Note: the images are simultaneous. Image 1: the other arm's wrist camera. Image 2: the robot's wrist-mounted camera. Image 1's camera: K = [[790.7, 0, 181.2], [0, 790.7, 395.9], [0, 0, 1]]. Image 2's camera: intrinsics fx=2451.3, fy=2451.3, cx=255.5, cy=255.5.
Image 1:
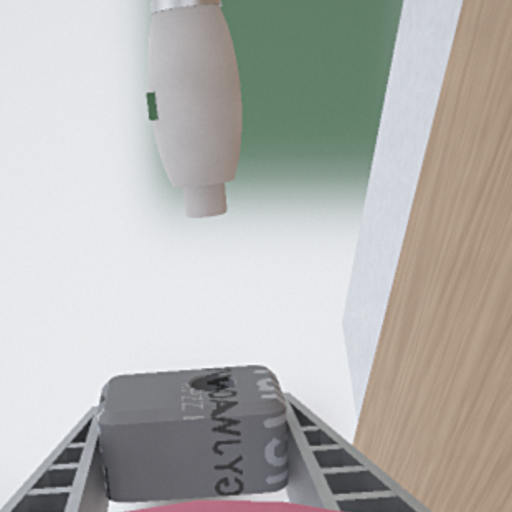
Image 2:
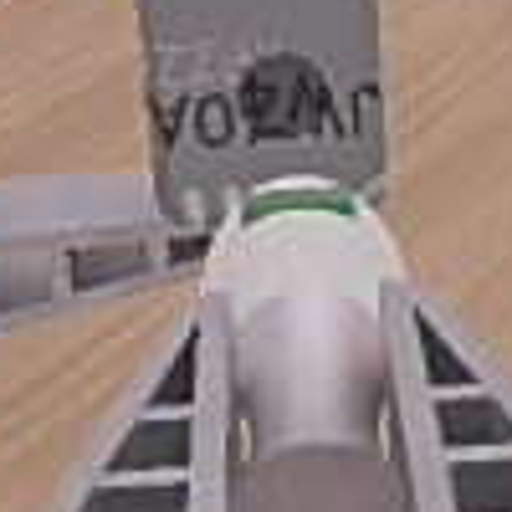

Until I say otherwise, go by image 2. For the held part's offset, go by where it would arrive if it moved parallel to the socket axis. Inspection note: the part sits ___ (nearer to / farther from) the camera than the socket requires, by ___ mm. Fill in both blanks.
Farther from, 1 mm
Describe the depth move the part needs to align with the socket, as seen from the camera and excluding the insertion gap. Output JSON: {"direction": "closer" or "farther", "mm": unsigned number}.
{"direction": "closer", "mm": 1}
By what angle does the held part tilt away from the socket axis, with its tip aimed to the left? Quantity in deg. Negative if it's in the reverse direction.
1
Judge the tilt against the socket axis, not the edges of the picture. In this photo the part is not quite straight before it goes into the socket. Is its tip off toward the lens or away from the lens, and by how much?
Away from the lens, 2°
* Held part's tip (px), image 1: [206, 214]
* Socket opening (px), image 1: [212, 381]
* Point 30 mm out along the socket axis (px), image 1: [201, 206]
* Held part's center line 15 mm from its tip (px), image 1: [196, 116]
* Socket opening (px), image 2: [282, 99]
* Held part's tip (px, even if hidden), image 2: [299, 222]
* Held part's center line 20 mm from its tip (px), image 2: [305, 313]
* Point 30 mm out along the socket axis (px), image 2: [280, 220]
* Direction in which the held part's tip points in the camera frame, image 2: [-0.01, -0.32, 0.95]
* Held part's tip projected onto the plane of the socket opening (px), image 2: [298, 107]
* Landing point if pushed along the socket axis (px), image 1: [216, 378]
